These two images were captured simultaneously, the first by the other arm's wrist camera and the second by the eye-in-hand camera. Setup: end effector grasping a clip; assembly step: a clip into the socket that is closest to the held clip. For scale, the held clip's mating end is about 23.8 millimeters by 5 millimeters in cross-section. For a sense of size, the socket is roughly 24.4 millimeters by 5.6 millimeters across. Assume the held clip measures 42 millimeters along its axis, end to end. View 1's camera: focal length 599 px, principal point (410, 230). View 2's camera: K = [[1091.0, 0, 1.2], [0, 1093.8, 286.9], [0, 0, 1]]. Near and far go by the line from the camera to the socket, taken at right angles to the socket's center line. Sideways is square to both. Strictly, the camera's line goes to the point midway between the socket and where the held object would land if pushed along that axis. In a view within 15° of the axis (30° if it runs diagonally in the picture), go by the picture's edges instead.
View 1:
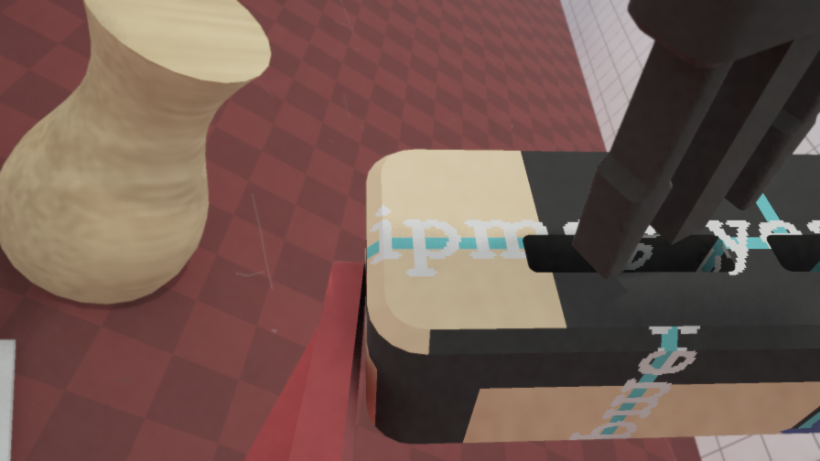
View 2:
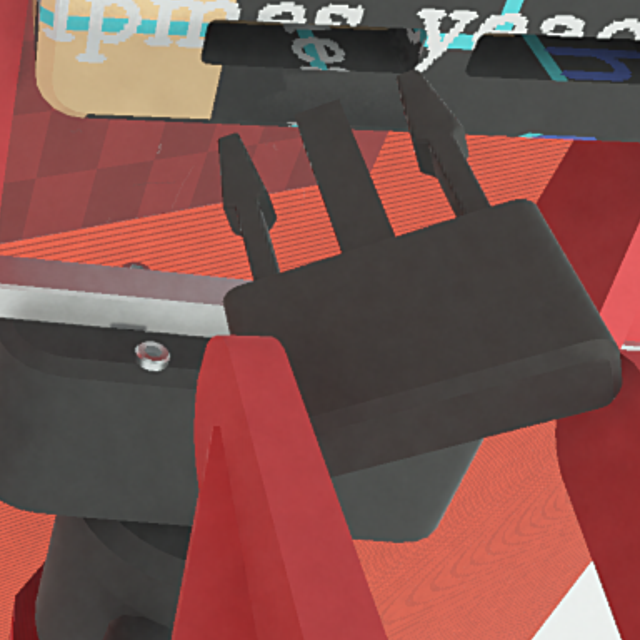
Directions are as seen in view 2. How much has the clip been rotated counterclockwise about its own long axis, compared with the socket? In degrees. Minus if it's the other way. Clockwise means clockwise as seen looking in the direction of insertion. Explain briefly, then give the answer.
Across its leading end, its midline runs from (223, 156) to (423, 86)
Matched to the socket, that would run from (221, 118) to (419, 126)
So it's rolled about 27° counterclockwise
=> 27
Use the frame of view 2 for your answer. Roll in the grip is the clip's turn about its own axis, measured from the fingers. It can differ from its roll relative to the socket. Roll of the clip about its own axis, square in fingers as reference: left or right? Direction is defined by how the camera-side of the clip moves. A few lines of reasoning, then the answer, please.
Across its leading end, its midline runs from (223, 156) to (423, 86)
Square in the fingers, that would run from (221, 118) to (419, 126)
So it's rolled about 27° left
=> left
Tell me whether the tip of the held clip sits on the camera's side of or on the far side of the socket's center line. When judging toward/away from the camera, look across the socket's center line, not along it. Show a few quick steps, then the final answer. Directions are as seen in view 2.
View 2: leading end at (320, 122), socket at (313, 46)
View 1: leading end at (667, 222), socket at (628, 253)
Let g be the gap along the axis, d the offset away from view 2's camera, and s the offset to the right in view 2
s ≈ -2.1 mm
In view 2 it looks 7.6 mm out along the axis: 0.56 g + 0.83 d + 0.01 s = 7.6
In view 1 it looks 4.4 mm out along the axis: 0.71 g - 0.27 d + 0.65 s = 4.4
Solving: g = 9.2 mm, d = 2.9 mm
=> far side
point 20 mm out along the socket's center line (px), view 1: (701, 114)
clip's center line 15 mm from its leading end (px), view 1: (737, 99)
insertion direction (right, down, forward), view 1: [-0.06, 0.66, 0.75]
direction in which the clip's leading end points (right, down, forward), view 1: [-0.06, 0.66, 0.75]
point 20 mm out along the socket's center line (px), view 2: (357, 153)
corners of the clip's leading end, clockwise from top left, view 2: (216, 138), (418, 67), (427, 105), (229, 173)
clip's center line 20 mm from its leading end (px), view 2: (367, 244)
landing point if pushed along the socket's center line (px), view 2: (302, 75)
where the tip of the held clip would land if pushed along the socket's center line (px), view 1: (635, 278)
